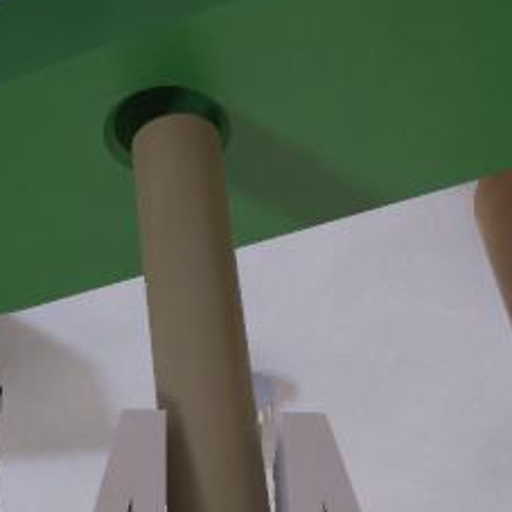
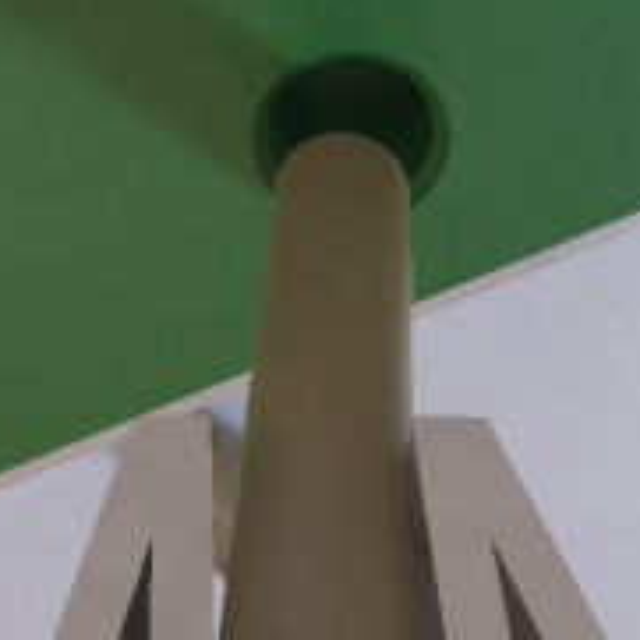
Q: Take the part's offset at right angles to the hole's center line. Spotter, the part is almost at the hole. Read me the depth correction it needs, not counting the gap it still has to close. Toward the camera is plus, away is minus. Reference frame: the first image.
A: -2 mm
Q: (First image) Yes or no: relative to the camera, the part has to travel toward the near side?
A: No
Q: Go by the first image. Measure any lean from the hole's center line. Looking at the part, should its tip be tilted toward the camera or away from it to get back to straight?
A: away
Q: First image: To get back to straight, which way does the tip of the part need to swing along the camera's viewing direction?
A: Away from the camera
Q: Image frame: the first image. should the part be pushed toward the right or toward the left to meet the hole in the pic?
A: toward the left
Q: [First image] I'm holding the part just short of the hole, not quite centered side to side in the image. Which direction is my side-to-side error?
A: Rightward.
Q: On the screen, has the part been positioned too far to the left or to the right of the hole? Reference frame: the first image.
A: It has been positioned too far to the right.
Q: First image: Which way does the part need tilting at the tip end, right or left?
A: Right
